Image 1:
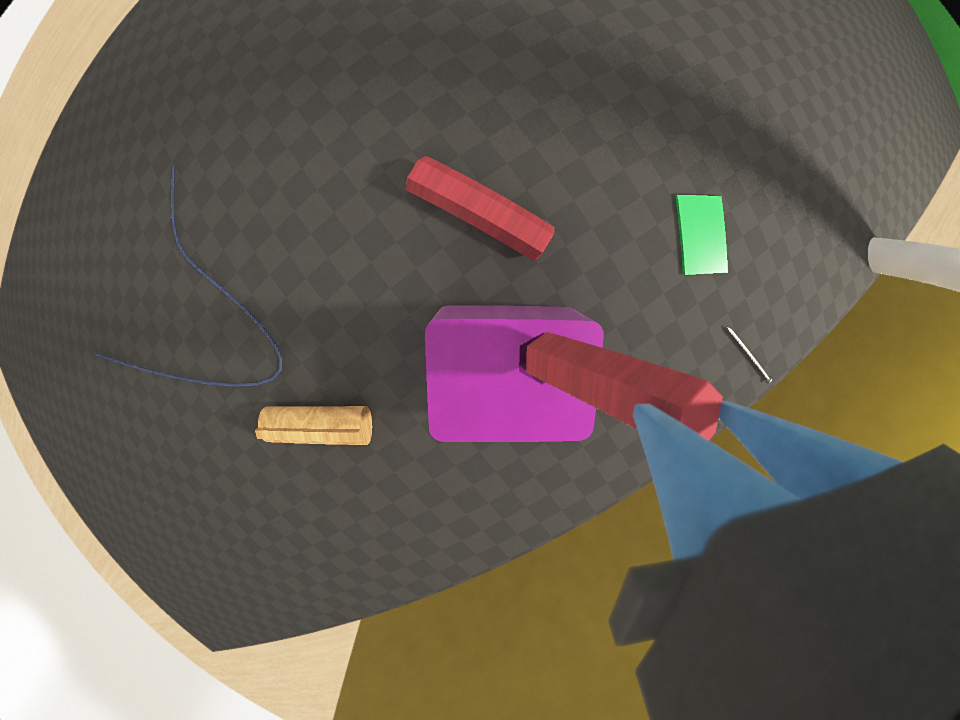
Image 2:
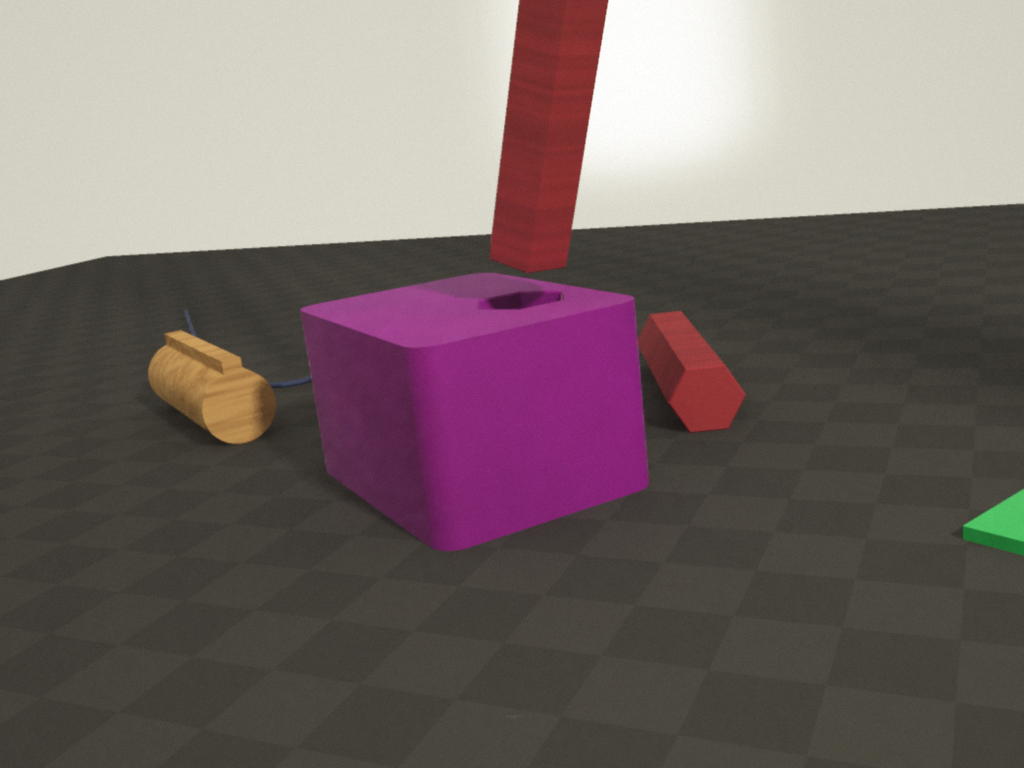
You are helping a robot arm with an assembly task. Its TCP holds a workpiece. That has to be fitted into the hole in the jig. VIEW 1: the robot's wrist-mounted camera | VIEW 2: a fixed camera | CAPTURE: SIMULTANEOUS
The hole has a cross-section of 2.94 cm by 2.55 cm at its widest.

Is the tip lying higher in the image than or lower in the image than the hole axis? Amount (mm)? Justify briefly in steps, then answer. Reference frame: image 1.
Tip at x=545, y=357, hole at x=542, y=359
Gap along the axis ≈ 13.1 mm
Pushed straight in, it lands at x=541, y=350
Its miss has a component of 8.3 px up in the image
Scale that way ≈ 1.76 px/mm
Offset = 8.3 / 1.76 = 4.7 mm
Final answer: 4.7 mm higher

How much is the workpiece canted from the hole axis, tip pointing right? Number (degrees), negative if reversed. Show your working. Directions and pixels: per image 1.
Tip at x=545, y=357
50 mm back along its center line: x=609, y=383
If it were straight, that would be at x=567, y=391
The difference has a component of 44.6 px right
At about 2.39 px/mm, that's 44.6 / 2.39 = 18.7 mm
Its rear end leans asin(18.7 / 50) = 22° that way, so its tip points left
Final answer: -22

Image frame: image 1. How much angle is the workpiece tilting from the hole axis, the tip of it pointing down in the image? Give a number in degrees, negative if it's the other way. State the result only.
2
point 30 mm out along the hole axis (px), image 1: x=552, y=376
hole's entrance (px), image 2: x=520, y=299
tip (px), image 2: x=527, y=254
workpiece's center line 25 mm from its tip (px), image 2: x=538, y=177
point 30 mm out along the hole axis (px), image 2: x=509, y=201
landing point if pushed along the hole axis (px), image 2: x=531, y=296

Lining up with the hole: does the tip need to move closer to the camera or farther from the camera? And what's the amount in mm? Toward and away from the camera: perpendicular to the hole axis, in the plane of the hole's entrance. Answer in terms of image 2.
3.0 mm closer

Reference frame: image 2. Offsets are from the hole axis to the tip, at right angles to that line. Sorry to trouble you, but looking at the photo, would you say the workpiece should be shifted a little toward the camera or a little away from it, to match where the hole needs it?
toward
